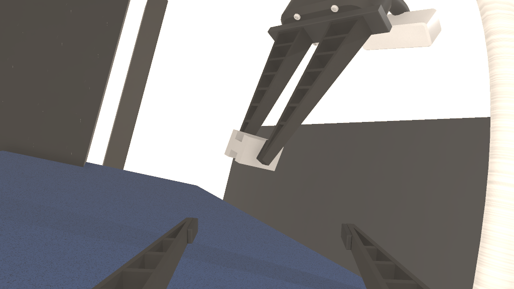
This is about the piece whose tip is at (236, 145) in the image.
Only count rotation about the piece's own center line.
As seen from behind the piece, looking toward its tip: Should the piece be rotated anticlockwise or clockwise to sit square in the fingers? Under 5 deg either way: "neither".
Clockwise
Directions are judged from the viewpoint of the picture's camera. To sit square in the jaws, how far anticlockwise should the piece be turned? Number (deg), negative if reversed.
13
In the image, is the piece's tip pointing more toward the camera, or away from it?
Toward
